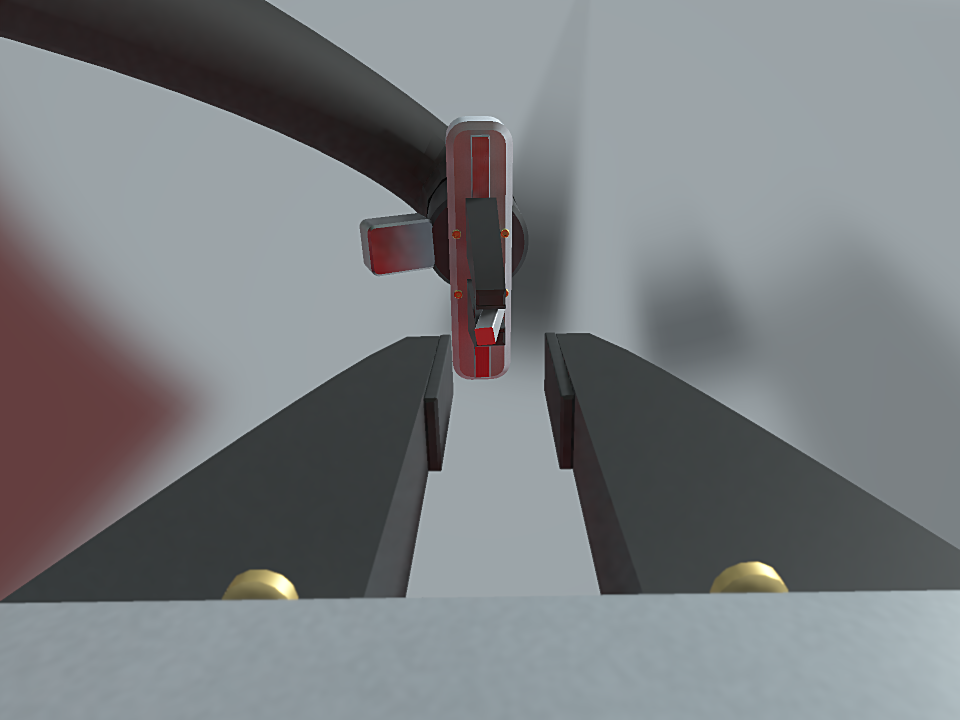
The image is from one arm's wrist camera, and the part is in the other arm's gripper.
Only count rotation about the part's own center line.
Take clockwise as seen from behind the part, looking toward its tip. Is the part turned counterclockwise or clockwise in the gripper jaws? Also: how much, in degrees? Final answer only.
clockwise, 9.0°
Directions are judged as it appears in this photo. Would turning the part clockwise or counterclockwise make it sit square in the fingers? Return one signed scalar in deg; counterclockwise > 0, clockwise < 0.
-9.0
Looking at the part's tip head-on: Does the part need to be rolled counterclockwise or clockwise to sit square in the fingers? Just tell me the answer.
clockwise
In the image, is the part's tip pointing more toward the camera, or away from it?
toward
